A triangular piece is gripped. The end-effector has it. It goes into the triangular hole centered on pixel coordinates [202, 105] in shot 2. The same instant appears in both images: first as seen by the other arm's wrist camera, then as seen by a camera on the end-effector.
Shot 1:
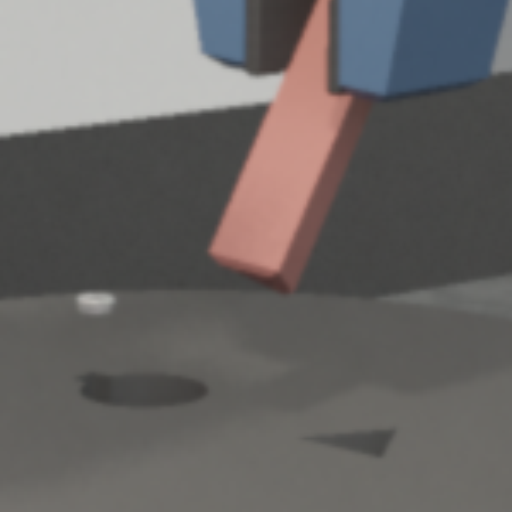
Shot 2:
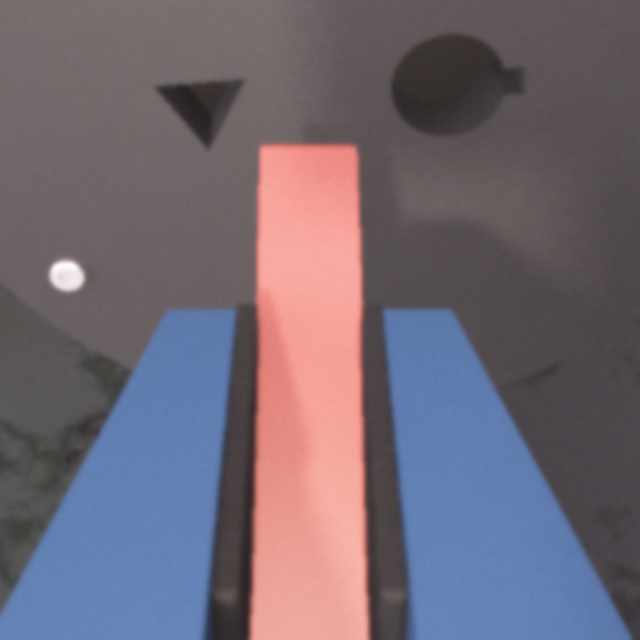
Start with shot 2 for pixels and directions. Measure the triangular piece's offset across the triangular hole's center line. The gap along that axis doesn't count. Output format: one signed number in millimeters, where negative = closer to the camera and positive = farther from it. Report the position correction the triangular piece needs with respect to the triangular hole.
3
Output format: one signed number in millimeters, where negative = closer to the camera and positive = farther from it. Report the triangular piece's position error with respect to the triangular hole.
-3
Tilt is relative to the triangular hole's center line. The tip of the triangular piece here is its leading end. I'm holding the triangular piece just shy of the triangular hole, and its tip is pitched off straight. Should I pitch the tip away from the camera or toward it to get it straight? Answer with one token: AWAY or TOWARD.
AWAY
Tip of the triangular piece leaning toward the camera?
Yes
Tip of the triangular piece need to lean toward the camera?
No
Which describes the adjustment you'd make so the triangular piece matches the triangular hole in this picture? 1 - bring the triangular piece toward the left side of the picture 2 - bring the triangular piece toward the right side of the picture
1
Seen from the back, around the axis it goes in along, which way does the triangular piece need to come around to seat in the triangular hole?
Counterclockwise
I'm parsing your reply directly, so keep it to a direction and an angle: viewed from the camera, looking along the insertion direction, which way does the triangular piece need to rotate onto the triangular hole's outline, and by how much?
counterclockwise 4°
